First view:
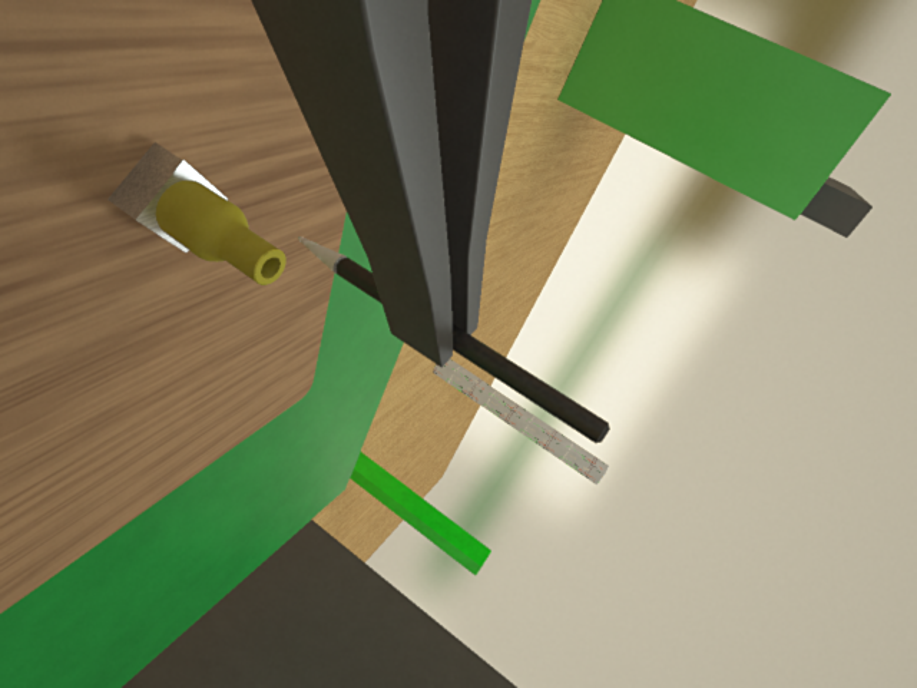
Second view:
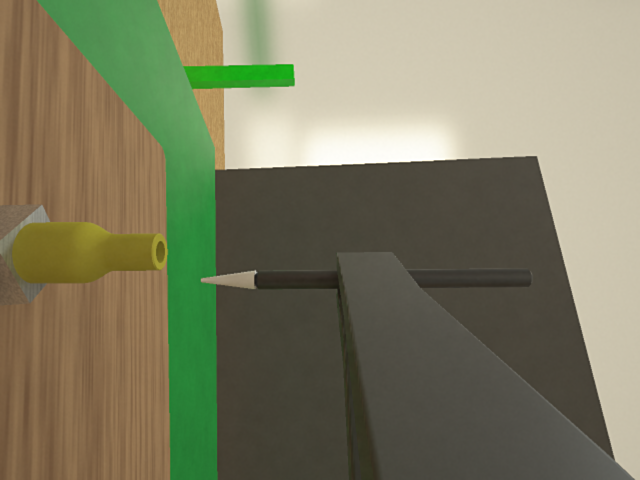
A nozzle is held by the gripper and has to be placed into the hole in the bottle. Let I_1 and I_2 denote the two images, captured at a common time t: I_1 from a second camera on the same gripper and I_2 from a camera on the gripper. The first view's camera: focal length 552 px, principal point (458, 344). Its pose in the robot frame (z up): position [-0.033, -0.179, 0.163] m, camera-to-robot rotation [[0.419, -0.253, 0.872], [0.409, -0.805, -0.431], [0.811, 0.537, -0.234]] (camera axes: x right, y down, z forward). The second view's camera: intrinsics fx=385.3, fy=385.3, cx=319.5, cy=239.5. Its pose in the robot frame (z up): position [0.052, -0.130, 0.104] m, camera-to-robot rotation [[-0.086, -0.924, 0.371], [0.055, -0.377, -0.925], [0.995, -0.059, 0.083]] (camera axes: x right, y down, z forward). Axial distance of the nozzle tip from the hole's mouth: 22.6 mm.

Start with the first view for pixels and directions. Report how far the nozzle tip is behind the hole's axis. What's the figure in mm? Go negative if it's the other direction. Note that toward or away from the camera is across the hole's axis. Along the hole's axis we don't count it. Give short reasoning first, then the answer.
The first view: tip at (299, 238), hole at (270, 267)
The second view: tip at (201, 280), hole at (160, 252)
Let g be the gap along the axis, d the offset away from the first view's camera, and s the offset downward in the first view
s ≈ -11.9 mm
In the first view it looks 1.3 mm out along the axis: 0.78 g + 0.62 d + 0.02 s = 1.3
In the second view it looks 8.1 mm across the axis (down is positive): -0.66 d + 0.75 s = 8.1
Solving: g = 22.5 mm, d = -25.8 mm
Answer: -25.8

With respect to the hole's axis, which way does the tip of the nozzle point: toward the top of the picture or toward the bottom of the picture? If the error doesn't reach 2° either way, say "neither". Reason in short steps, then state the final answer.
Tip at (299, 238)
50 mm back along its center line: (446, 332)
If it were straight, that would be at (446, 332)
The difference has a component of 0.0 px toward the bottom of the picture
At about 4.19 px/mm, that's 0.0 / 4.19 = 0.0 mm
Its tail end leans asin(0.0 / 50) = 0° that way
Answer: neither

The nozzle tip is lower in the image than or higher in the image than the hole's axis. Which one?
Higher

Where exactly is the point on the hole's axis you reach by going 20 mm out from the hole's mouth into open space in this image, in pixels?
(314, 298)

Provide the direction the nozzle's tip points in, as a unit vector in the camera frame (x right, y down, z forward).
[-0.80, -0.51, 0.32]

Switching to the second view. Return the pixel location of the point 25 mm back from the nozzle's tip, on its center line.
(290, 279)

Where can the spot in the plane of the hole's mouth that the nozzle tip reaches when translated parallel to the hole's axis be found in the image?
(121, 280)

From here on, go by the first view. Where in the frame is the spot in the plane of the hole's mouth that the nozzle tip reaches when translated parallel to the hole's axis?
(242, 201)

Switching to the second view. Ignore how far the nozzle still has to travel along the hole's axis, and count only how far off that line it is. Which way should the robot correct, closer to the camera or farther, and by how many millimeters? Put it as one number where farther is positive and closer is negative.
+27.1 mm

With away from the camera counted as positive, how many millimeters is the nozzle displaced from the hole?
-27.1 mm
